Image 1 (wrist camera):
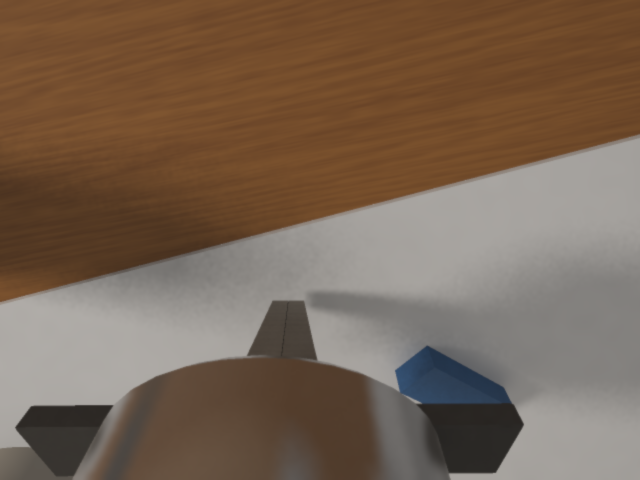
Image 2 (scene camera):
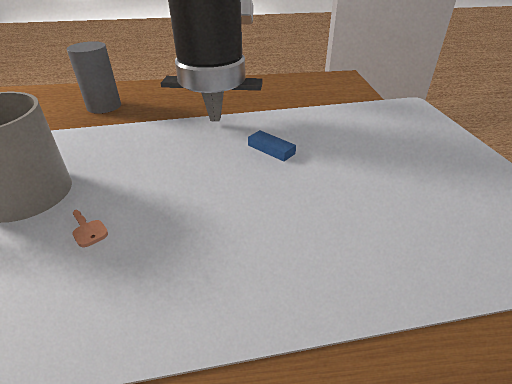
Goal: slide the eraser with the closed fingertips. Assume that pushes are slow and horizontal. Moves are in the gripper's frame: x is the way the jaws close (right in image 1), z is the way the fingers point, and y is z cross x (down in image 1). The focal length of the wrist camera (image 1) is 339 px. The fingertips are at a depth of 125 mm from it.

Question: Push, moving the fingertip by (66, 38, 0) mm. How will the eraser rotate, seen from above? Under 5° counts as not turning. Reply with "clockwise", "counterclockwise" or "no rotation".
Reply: clockwise

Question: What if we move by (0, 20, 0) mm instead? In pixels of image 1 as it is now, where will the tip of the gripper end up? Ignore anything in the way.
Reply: (291, 345)

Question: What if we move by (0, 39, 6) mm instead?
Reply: (293, 363)
